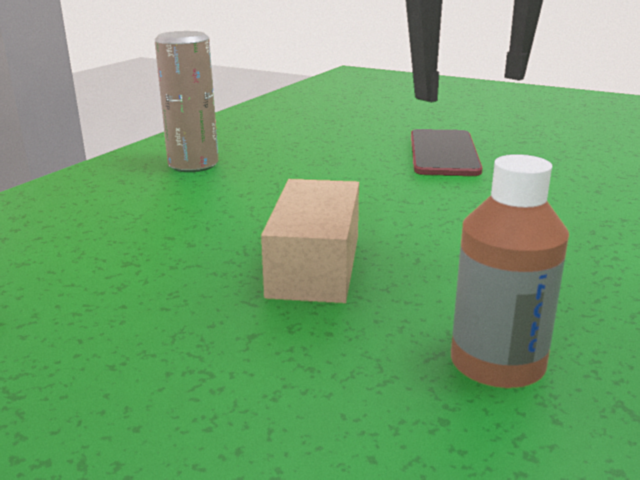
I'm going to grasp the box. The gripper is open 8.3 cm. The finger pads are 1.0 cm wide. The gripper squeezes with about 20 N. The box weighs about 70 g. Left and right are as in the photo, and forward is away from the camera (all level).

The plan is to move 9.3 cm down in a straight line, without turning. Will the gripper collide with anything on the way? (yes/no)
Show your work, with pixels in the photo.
Path of the gripper's tip: [472, 89] to [461, 221]
Height above the table: 13.4 cm to 4.1 cm
Nothing is in the way.
Answer: no
